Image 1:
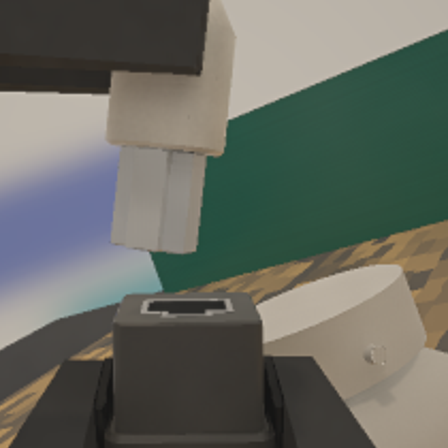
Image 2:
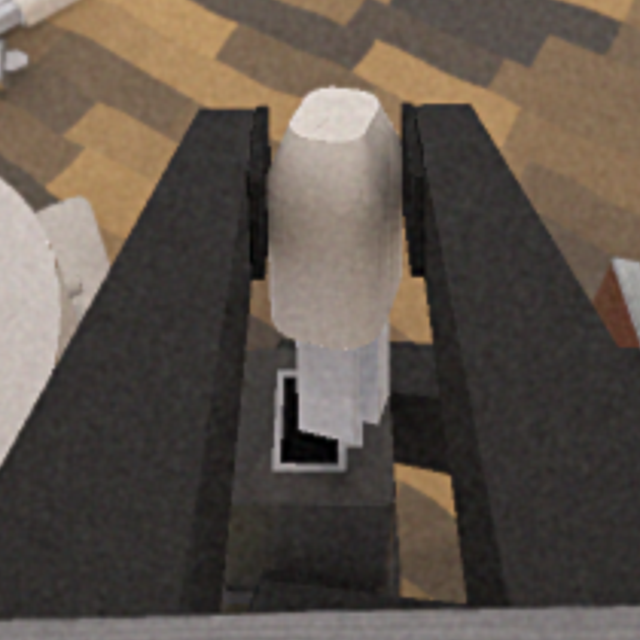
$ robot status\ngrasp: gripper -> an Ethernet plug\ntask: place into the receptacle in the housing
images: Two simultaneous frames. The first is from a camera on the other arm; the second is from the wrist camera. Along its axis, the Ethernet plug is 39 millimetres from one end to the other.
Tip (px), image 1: (153, 248)
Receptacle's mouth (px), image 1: (186, 306)
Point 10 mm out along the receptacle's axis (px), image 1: (185, 243)
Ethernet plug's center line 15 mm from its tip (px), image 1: (164, 150)
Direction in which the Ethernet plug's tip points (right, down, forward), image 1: [-0.11, 0.99, 0.02]
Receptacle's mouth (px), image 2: (310, 418)
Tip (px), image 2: (340, 399)
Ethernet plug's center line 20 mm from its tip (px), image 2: (337, 259)
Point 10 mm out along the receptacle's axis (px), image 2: (311, 363)
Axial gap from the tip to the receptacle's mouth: 9.8 mm
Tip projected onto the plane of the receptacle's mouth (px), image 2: (337, 454)
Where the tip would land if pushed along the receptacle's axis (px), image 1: (155, 311)
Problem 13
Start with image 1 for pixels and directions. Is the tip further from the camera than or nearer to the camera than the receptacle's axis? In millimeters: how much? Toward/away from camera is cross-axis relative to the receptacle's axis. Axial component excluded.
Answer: 3.5 mm nearer
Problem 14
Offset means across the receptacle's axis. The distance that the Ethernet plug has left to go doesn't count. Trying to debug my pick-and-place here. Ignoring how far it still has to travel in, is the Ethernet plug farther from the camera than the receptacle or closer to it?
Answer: Closer
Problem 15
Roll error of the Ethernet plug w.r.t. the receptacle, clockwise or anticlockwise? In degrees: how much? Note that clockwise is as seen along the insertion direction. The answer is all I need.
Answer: 18° clockwise
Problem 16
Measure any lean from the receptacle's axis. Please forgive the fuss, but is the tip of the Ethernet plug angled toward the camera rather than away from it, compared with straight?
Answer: Yes
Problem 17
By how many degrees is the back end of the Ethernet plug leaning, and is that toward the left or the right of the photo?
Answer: 7°, toward the right.
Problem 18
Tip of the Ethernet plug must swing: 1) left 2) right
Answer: 2
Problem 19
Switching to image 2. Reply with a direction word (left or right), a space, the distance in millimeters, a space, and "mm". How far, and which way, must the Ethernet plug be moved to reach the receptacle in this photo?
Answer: left 3.7 mm
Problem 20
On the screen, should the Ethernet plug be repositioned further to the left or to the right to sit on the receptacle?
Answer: It should be repositioned further to the left.
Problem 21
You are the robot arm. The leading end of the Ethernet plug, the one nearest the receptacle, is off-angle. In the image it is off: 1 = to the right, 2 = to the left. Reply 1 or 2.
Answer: 1
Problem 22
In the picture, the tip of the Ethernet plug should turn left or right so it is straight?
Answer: left
